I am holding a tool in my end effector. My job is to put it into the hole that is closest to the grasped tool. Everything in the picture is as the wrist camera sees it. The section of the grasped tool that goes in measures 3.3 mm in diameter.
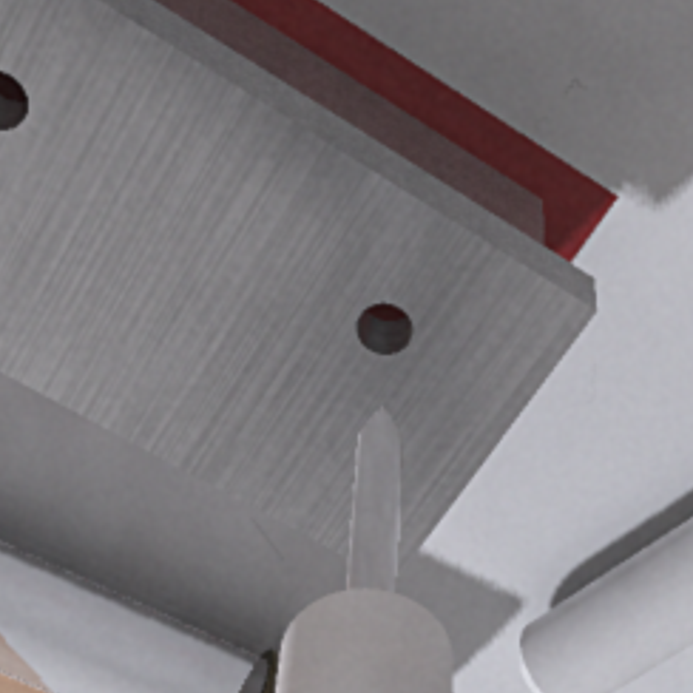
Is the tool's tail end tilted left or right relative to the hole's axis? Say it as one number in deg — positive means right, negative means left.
+1.3
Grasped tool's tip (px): (381, 408)
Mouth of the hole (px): (384, 329)
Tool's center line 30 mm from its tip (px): (368, 632)
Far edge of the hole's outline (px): (381, 354)
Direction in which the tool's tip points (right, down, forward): [-0.03, -0.61, 0.79]
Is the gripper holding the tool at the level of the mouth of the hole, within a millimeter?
No
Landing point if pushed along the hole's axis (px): (387, 354)
